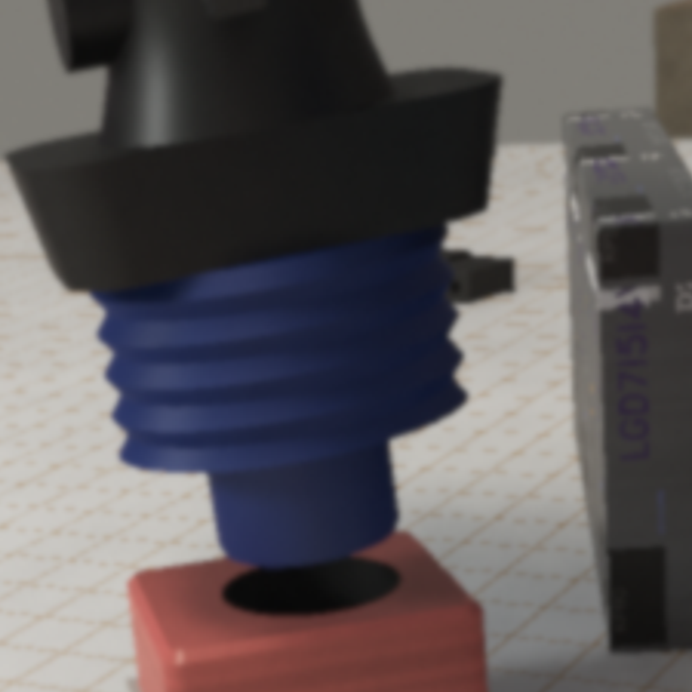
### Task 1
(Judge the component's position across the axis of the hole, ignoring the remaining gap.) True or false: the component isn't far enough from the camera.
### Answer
True
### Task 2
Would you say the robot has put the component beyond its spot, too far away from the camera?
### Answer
No
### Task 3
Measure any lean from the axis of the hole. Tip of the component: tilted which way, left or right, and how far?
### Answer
3° to the right
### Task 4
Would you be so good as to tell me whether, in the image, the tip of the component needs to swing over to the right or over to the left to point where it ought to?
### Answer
It needs to swing 3° over to the left.
